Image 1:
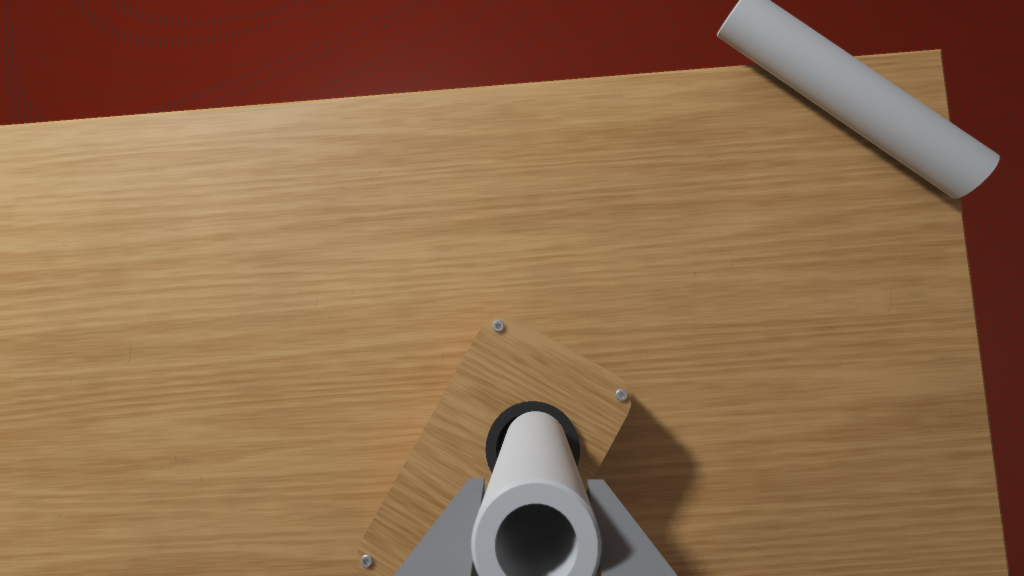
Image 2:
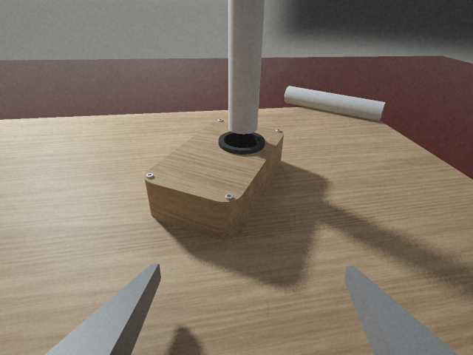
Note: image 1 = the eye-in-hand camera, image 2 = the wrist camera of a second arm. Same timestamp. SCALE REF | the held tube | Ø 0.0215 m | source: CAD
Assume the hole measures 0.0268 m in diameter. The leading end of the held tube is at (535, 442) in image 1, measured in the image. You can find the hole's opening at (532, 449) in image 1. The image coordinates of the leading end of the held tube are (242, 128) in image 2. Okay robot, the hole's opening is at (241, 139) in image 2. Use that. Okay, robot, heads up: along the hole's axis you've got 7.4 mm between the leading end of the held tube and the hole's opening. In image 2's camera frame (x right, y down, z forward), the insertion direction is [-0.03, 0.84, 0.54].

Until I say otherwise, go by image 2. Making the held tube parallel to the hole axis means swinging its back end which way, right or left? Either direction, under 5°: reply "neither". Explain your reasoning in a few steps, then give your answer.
Tip at (242, 128)
50 mm back along its center line: (245, 55)
If it were straight, that would be at (245, 55)
The difference has a component of 0.1 px left
At about 1.55 px/mm, that's 0.1 / 1.55 = 0.1 mm
Its back end leans asin(0.1 / 50) = 0° that way
Answer: neither
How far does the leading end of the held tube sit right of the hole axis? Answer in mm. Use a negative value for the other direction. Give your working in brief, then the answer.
Tip at (242, 128), hole at (241, 139)
Gap along the axis ≈ 7.4 mm
Pushed straight in, it lands at (242, 137)
Its miss has a component of 0.8 px right
Scale that way ≈ 1.35 px/mm
Offset = 0.8 / 1.35 = 0.6 mm
Answer: 0.6
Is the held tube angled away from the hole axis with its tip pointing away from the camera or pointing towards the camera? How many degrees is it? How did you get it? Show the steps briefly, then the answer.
If it were straight, the held tube would be seen about 67° from end-on
It's seen about 68° from end-on
Its back end leans 68 - 67 = 1° away from the camera, so its tip points towards the camera
Answer: 1° towards
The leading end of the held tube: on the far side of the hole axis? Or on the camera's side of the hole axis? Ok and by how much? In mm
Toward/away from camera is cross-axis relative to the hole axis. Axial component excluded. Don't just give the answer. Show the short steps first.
Tip at (242, 128), hole at (241, 139)
Gap along the axis ≈ 7.4 mm
Pushed straight in, it lands at (242, 137)
Its miss has a component of 2.3 px away from the camera
Scale that way ≈ 0.57 px/mm
Offset = 2.3 / 0.57 = 4.0 mm
Answer: 4.0 mm to the far side
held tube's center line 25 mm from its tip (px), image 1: (535, 453)
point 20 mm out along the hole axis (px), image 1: (532, 460)
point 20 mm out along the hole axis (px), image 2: (242, 113)
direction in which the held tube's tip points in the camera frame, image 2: [-0.02, 0.85, 0.53]
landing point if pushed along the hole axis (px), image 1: (535, 438)
